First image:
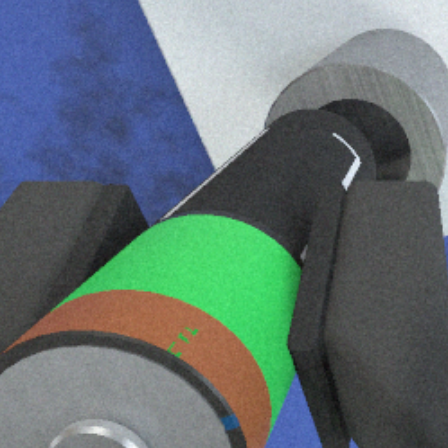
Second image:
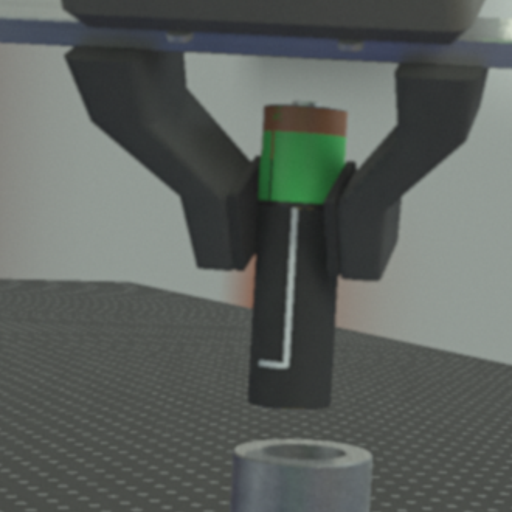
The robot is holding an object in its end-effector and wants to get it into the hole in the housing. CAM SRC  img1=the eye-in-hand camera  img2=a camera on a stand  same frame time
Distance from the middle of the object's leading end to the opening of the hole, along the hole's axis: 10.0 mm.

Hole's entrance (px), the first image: [353, 155]
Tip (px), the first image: [315, 167]
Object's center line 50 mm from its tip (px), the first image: [191, 338]
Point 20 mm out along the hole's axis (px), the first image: [330, 195]
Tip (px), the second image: [289, 404]
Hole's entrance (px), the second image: [303, 451]
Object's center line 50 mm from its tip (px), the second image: [302, 176]
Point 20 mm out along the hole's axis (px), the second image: [308, 361]
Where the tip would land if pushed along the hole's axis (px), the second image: [286, 449]
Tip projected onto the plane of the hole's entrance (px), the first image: [328, 150]
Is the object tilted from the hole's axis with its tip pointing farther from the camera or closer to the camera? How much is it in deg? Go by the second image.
0°
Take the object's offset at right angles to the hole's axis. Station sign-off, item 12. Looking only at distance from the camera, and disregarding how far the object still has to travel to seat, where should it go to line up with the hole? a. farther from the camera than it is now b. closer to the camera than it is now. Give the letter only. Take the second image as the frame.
b
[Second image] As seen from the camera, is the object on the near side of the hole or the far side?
far
